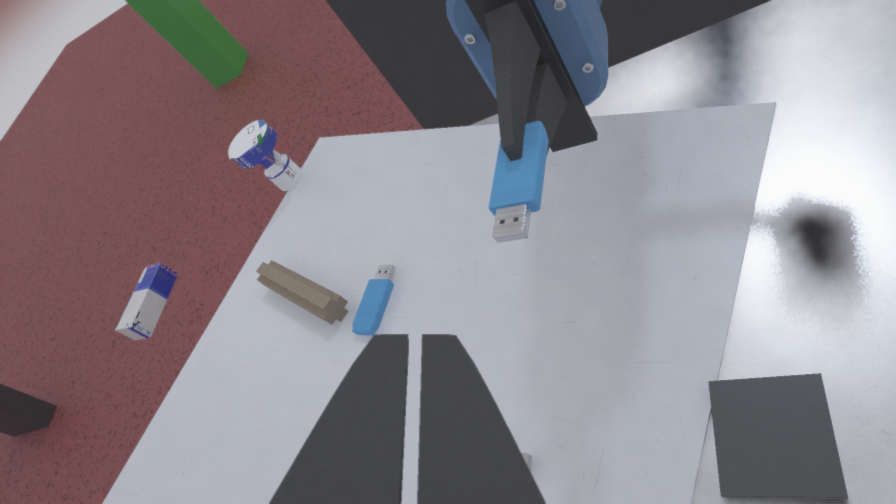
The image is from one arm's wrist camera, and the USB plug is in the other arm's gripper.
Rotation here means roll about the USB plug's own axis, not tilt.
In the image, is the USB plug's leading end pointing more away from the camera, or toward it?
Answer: Toward
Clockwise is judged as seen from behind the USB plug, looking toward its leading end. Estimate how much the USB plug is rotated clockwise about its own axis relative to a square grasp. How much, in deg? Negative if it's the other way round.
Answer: +0.1
